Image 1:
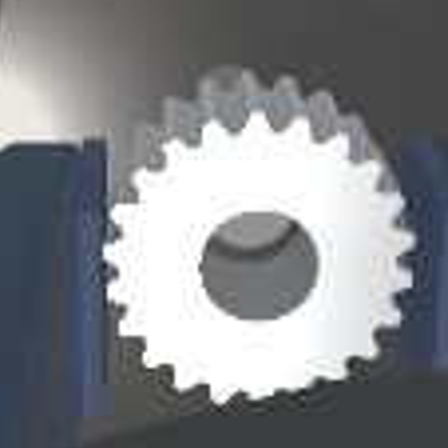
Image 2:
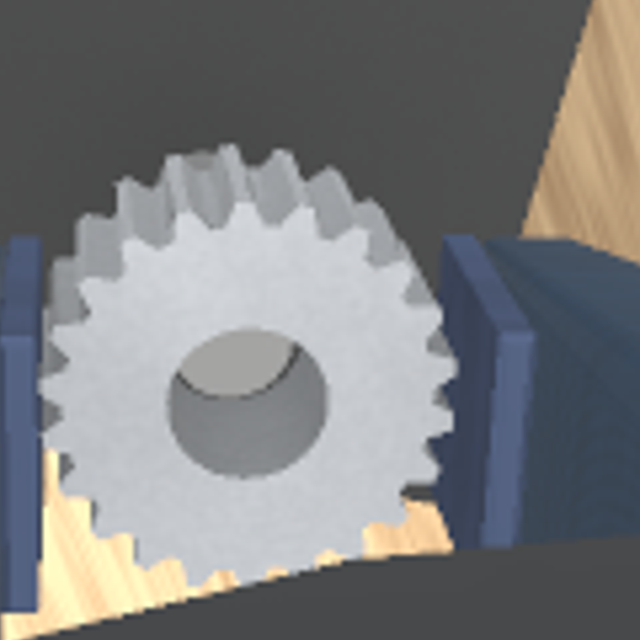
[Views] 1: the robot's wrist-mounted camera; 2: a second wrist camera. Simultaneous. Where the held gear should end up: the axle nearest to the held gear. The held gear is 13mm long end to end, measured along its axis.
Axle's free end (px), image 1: (249, 204)
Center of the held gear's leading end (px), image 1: (249, 211)
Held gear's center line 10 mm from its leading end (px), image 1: (256, 251)
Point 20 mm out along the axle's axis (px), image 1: (265, 288)
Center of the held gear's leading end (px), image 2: (231, 332)
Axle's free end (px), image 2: (230, 339)
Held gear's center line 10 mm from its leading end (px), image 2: (243, 384)
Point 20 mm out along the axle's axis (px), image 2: (254, 454)
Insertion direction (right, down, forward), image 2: [0.01, -0.39, 0.92]
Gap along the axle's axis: 0.2 mm
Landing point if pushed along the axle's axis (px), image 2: (230, 331)
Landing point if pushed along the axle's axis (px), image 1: (249, 211)
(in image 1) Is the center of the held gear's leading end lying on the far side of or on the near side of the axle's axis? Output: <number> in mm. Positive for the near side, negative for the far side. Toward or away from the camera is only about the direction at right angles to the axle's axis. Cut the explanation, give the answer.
-0.6
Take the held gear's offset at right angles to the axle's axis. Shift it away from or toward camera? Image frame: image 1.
Toward
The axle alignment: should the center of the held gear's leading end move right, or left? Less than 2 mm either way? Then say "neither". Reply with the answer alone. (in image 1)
neither
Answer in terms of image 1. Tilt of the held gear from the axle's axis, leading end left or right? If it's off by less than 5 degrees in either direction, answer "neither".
neither
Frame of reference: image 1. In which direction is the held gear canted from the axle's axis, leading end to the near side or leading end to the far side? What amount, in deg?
0 degrees
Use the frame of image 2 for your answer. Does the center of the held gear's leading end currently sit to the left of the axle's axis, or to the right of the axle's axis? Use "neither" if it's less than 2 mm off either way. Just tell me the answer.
neither
